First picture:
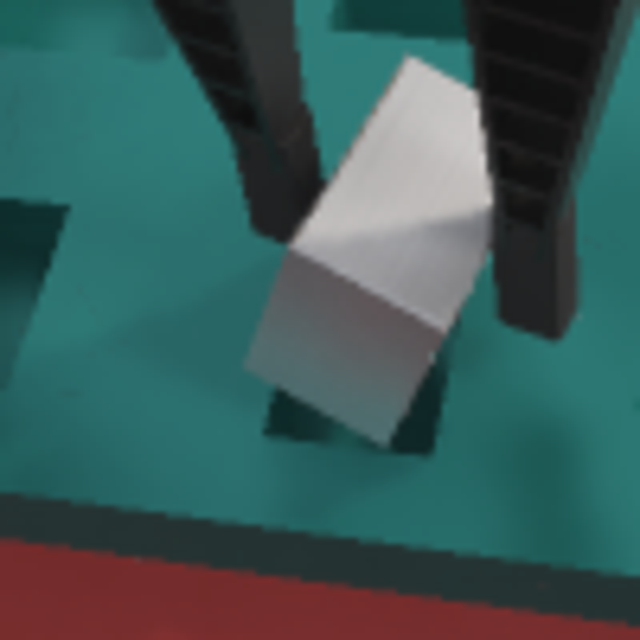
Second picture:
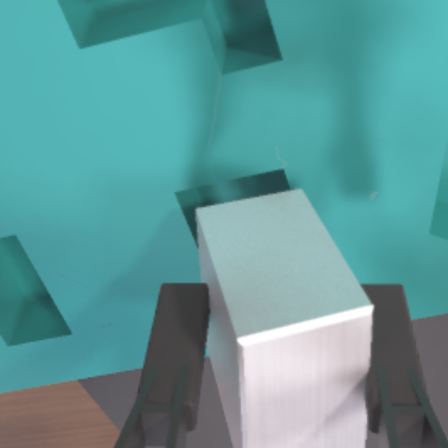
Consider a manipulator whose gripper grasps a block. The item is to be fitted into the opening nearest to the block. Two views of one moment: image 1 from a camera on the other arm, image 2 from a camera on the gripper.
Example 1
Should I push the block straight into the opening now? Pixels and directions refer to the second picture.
No. Swing the block's back end 17° to the left and 5° away from the viewer, pivoting on its leading end. Twist it 15° anticlockwise, as seen from its back end. Then slide it straight in.
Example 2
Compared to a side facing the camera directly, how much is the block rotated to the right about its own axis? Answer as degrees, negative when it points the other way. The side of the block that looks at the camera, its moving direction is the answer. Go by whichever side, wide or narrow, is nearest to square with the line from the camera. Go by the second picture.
+16
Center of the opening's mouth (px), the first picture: (372, 333)
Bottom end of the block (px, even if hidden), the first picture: (368, 313)
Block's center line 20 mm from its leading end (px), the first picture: (396, 252)
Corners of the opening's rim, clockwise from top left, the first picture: (317, 220), (475, 237), (432, 457), (262, 436)
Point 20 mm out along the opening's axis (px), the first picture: (360, 265)
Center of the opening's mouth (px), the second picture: (252, 245)
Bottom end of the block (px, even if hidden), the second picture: (251, 264)
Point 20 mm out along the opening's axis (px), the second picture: (248, 309)
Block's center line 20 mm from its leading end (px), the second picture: (276, 326)
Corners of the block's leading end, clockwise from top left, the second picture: (198, 209), (297, 190), (297, 313), (207, 335)
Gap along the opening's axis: 6 mm
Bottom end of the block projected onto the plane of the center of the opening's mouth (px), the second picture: (252, 245)
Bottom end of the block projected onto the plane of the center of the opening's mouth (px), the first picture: (372, 334)
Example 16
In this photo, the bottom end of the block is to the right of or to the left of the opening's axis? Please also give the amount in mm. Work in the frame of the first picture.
0 mm
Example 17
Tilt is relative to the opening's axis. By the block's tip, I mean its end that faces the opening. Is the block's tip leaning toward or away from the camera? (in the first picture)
It's leaning away from the camera.
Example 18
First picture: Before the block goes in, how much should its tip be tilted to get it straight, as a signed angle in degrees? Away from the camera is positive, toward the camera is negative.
-7°
